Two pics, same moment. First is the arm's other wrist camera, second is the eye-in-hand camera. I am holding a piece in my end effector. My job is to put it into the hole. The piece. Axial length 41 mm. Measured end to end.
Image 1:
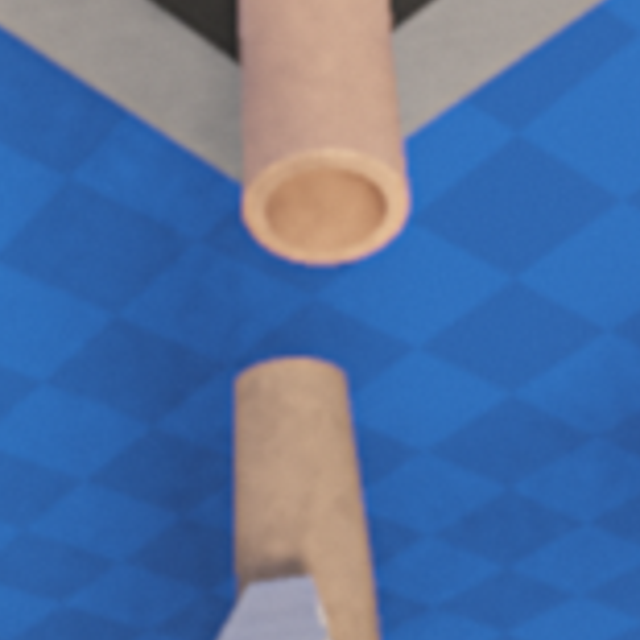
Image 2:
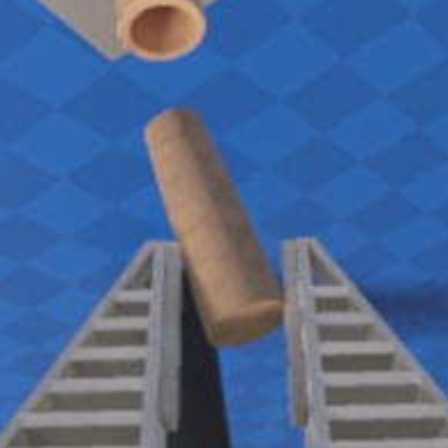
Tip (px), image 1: (290, 384)
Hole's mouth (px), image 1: (326, 211)
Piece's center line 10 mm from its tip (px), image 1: (297, 480)
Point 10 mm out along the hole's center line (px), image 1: (330, 285)
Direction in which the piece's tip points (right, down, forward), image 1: [-0.07, -0.92, 0.38]
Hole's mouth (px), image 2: (162, 29)
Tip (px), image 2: (173, 128)
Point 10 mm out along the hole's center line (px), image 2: (167, 66)
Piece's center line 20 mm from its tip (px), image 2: (207, 215)
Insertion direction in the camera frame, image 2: [-0.14, -0.76, 0.63]
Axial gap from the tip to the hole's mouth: 21.5 mm
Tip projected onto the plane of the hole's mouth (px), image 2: (163, 46)
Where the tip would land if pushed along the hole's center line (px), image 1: (283, 217)
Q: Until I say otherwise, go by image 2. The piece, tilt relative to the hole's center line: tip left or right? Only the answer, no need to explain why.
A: Left
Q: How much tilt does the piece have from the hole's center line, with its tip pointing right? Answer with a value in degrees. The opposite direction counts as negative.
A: -11
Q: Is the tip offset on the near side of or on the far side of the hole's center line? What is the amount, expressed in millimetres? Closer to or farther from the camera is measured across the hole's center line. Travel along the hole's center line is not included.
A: 4.5 mm to the far side
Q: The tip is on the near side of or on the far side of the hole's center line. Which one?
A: Far side
